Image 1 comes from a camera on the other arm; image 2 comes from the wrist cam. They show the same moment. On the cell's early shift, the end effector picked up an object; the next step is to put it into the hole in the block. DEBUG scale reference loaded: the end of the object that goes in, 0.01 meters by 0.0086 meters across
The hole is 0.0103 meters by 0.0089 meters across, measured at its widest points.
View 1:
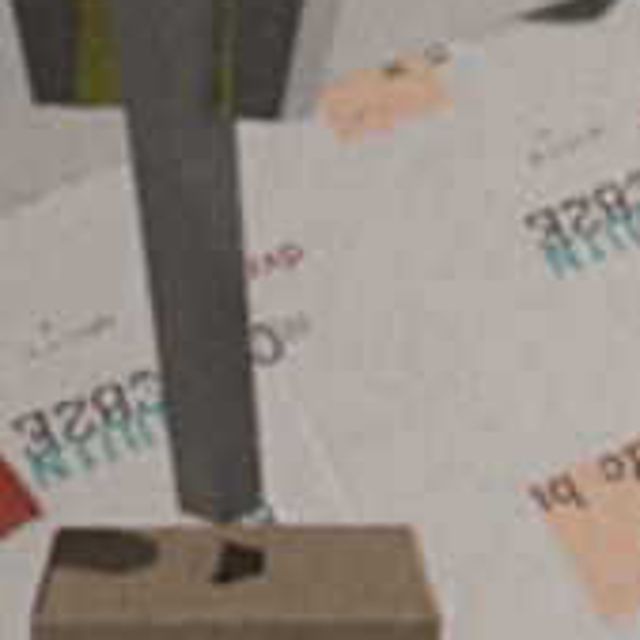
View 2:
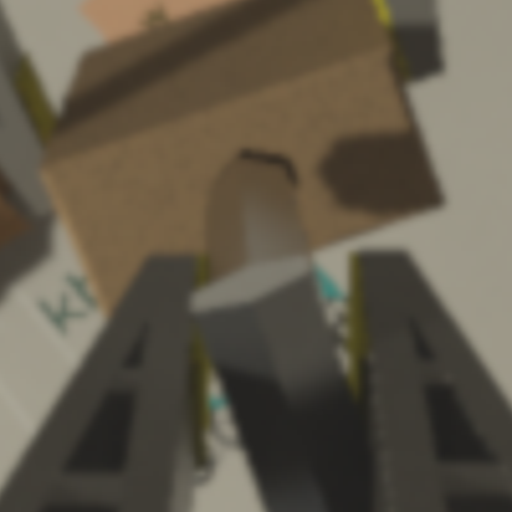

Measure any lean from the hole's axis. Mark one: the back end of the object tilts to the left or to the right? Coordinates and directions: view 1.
left
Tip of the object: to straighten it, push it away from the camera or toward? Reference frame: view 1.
Toward
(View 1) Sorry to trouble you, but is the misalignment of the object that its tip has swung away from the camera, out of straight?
Yes
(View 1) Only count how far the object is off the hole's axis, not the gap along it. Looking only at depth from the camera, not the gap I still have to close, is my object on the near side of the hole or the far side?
It's on the near side.
